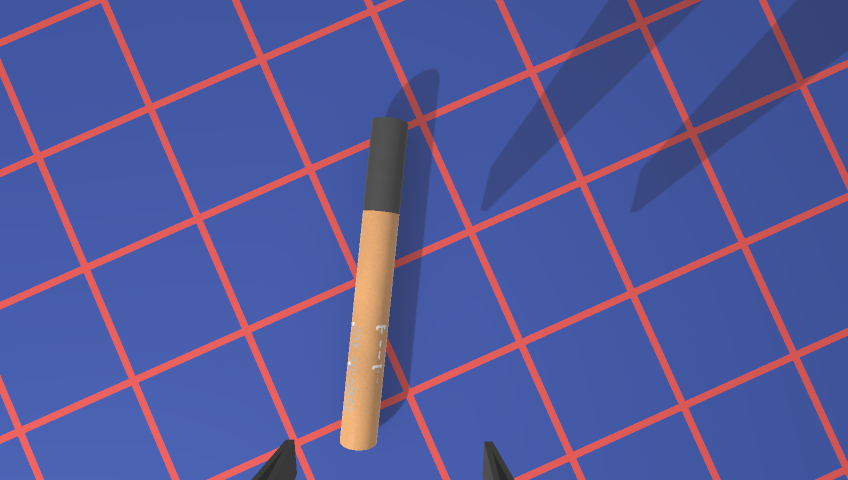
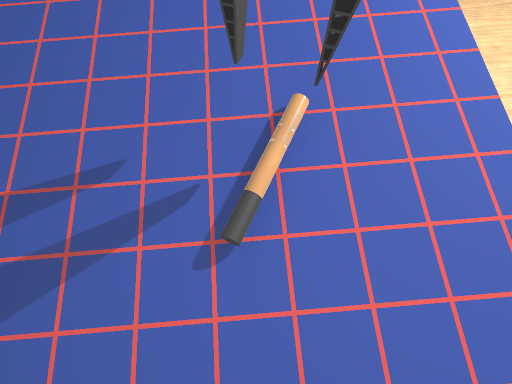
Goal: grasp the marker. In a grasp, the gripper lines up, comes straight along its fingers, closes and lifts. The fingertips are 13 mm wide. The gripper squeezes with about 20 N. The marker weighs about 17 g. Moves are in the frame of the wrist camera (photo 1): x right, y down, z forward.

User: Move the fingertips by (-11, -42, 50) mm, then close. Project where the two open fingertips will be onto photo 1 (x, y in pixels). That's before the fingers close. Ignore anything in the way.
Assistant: (305, 300) and (440, 301)

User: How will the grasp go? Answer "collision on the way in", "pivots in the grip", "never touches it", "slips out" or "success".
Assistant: success

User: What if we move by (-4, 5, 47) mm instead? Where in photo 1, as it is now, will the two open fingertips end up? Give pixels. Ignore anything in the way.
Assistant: (319, 410) and (457, 411)

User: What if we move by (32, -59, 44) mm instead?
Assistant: (405, 260) and (545, 262)

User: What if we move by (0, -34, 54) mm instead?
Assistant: (333, 315) and (465, 317)
